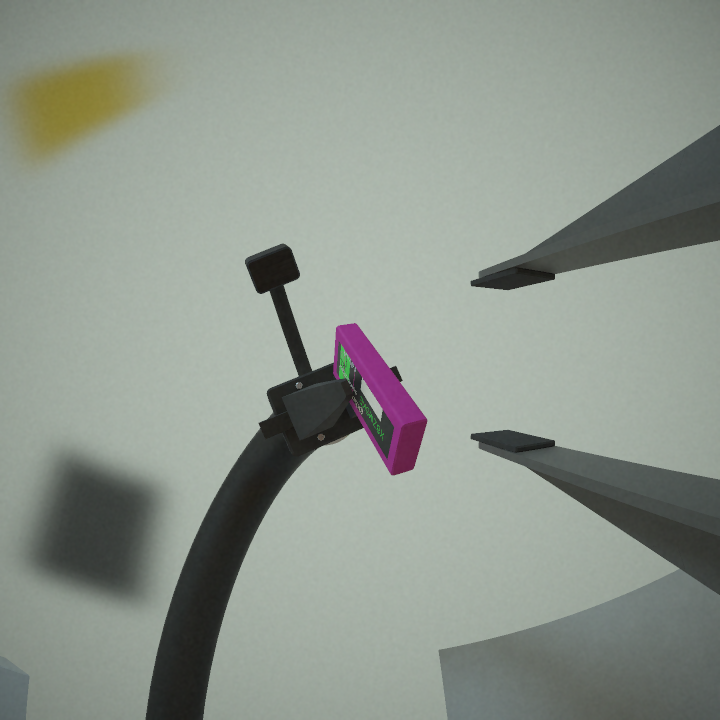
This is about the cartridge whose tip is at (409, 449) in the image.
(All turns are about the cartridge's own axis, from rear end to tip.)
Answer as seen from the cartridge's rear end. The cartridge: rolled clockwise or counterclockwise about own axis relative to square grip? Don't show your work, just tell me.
counterclockwise
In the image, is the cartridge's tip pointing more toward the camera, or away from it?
toward
